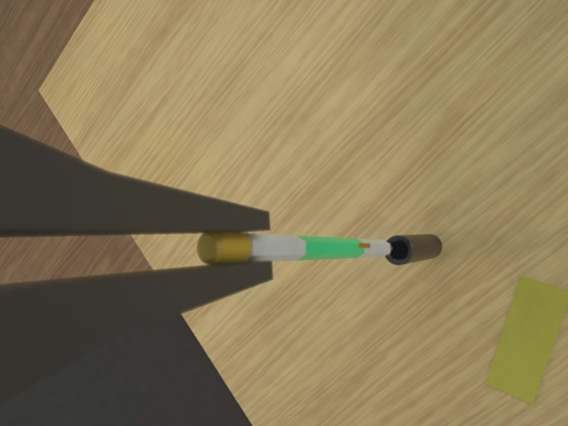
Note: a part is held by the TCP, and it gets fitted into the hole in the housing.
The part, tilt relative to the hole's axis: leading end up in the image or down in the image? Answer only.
down
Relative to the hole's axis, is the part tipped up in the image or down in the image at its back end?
up
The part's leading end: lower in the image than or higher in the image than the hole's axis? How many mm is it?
1.2 mm higher
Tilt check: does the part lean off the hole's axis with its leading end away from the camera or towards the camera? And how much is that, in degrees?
1° away
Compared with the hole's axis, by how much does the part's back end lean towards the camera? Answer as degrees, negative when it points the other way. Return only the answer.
+1
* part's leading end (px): [391, 248]
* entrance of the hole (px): [397, 250]
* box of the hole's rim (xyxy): [388, 240, 407, 260]
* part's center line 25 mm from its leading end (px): [374, 248]
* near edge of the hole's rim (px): [407, 249]
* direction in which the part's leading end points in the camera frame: [0.49, 0.06, 0.87]
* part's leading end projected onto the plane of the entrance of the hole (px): [396, 247]
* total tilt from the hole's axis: 2°
